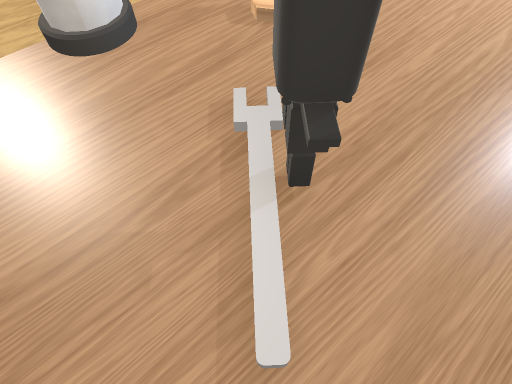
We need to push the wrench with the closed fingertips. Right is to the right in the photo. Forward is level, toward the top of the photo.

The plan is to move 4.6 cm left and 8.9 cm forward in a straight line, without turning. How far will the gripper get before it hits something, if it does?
About 2.2 cm
